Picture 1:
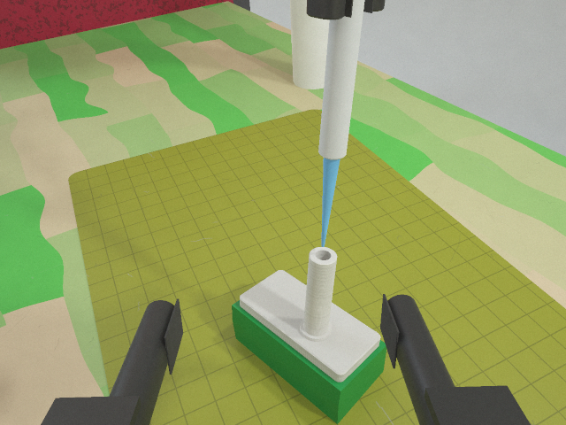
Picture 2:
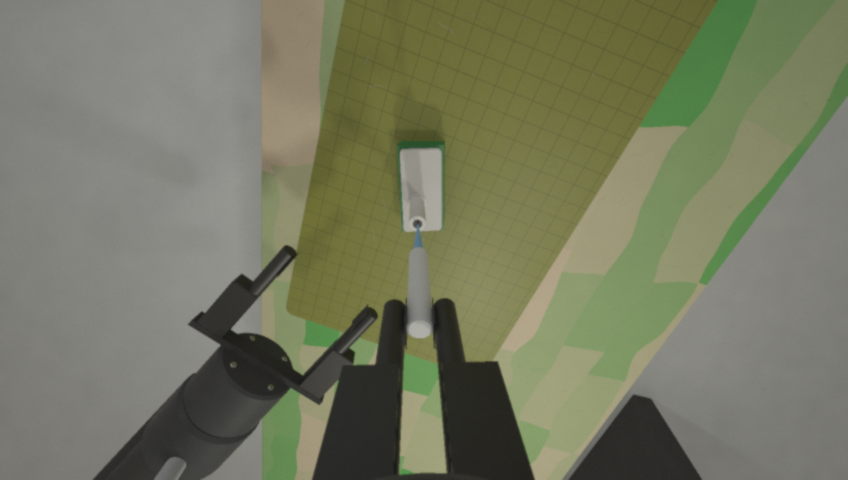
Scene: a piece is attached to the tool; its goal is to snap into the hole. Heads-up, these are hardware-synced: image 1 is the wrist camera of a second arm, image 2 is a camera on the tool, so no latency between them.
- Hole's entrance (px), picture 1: (323, 255)
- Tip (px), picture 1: (322, 246)
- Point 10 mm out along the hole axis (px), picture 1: (324, 240)
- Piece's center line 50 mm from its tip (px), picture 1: (331, 161)
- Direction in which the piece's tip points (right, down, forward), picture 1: [-0.04, 0.83, 0.56]
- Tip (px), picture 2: (417, 225)
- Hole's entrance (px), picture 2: (417, 224)
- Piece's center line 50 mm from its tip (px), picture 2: (418, 252)
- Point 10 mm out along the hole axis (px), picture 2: (417, 228)
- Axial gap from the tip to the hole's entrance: 5.2 mm
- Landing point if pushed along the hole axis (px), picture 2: (417, 223)
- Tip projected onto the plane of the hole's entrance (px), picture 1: (322, 254)
